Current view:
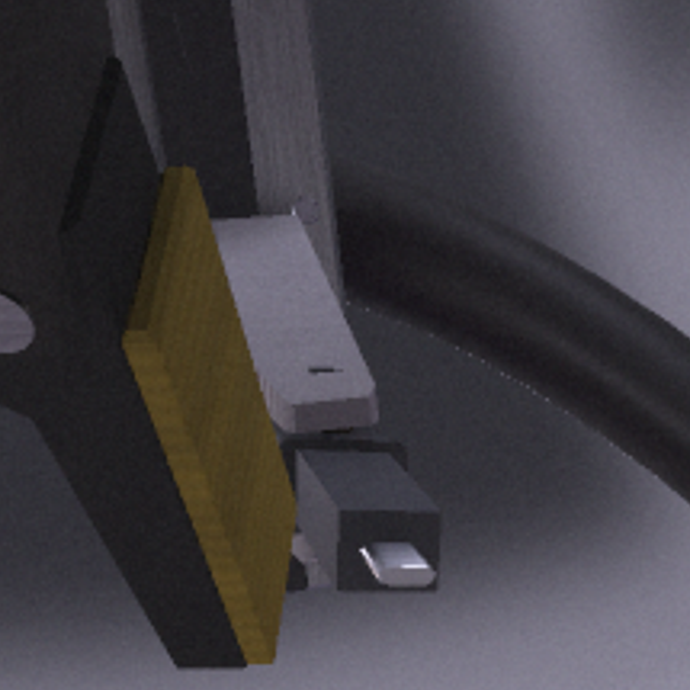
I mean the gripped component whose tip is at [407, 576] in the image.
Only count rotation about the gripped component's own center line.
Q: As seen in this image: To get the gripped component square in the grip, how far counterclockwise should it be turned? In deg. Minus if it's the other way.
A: 9
